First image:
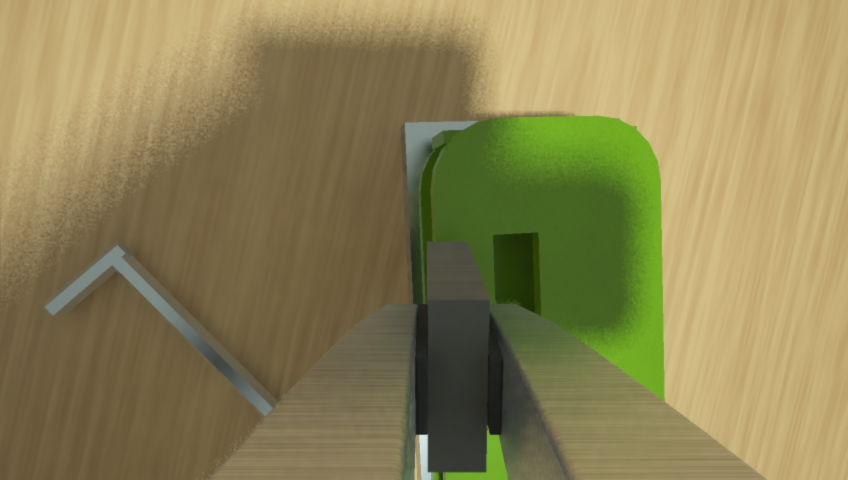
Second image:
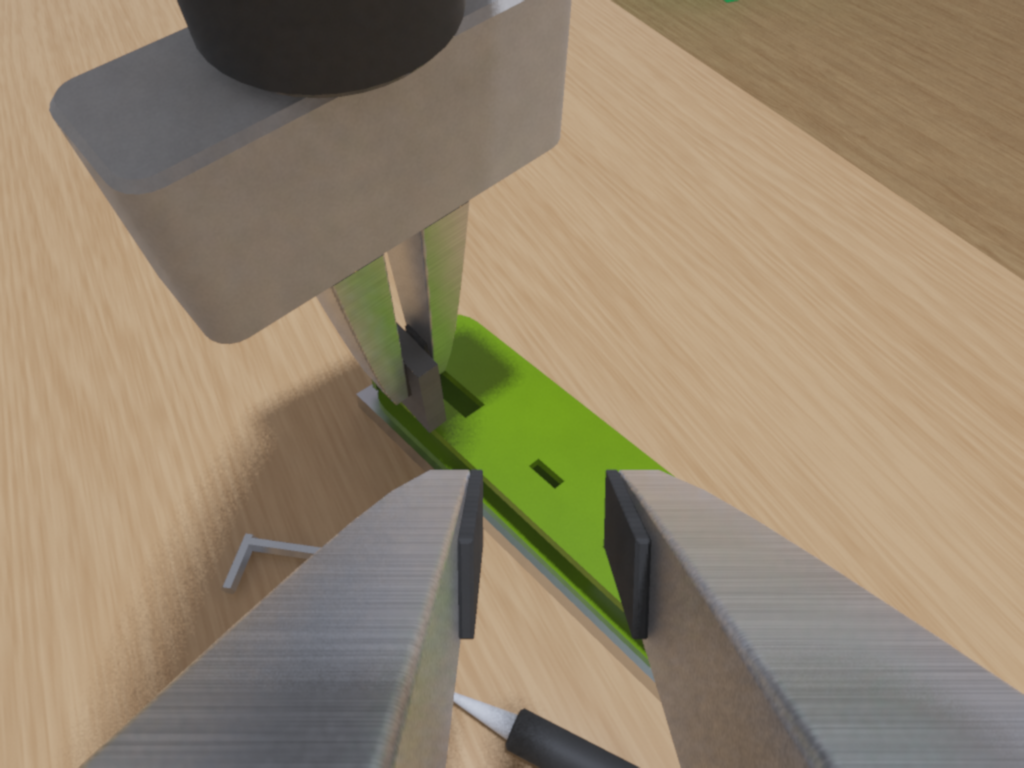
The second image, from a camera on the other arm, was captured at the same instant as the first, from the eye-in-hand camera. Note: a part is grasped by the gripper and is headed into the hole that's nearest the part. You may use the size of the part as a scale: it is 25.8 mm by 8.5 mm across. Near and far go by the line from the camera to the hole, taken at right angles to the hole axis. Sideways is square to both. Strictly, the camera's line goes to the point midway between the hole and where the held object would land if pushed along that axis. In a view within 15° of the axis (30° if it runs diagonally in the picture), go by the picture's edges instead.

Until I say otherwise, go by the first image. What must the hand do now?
Swing the part's rear end 11.1 degrees toward the top of the picture and 4.4 degrees to the far side, pivoting on its tip. Shift the part 0.009 m toward the top of the picture and 0.015 m to the far side. Then guide it straight in.

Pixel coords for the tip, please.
(446, 300)

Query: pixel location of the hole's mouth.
(518, 295)

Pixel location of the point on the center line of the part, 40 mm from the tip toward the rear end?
(456, 381)

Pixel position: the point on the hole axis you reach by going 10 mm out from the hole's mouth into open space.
(533, 302)

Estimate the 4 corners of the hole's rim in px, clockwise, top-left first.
(492, 234), (538, 232), (542, 353), (497, 357)

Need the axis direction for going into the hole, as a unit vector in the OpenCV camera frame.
[-0.17, -0.06, 0.98]

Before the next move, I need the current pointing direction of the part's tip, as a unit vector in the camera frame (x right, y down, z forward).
[0.00, -0.18, 0.98]

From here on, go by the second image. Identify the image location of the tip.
(418, 404)

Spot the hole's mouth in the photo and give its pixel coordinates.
(452, 391)

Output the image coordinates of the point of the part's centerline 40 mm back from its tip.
(406, 350)

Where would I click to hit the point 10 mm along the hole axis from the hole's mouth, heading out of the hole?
(452, 375)

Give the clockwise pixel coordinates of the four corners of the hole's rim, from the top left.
(421, 379), (441, 366), (485, 404), (465, 418)

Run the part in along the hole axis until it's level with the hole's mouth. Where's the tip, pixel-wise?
(418, 412)

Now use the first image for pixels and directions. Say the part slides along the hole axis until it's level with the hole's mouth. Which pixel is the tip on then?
(442, 297)

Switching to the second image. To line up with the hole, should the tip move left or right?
Right

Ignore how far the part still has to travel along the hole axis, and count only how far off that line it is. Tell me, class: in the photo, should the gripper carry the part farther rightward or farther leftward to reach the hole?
It should carry it farther rightward.
